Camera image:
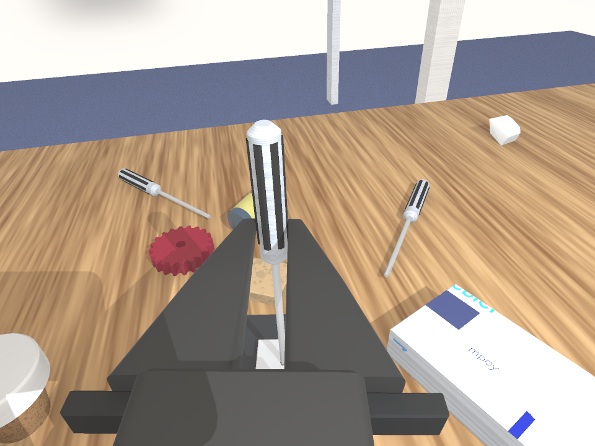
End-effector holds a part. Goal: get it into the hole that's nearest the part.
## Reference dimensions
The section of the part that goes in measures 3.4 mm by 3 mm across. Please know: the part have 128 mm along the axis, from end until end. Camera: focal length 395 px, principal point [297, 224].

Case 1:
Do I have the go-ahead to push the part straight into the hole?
Yes. It's lined up and straight, so slide it straight in.

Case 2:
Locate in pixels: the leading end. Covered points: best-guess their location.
[283, 362]

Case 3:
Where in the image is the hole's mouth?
[283, 362]

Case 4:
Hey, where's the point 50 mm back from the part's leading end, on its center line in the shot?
[277, 293]

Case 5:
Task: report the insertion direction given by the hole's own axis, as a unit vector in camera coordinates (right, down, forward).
[0.03, 0.80, 0.59]

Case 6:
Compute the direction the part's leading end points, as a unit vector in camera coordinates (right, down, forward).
[0.03, 0.80, 0.59]

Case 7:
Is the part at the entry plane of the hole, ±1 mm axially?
Yes

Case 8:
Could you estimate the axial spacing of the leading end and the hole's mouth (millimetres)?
0.2 mm

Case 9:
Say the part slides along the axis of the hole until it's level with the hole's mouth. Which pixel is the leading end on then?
[283, 362]

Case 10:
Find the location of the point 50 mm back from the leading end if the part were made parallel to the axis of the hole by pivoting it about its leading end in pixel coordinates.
[277, 293]
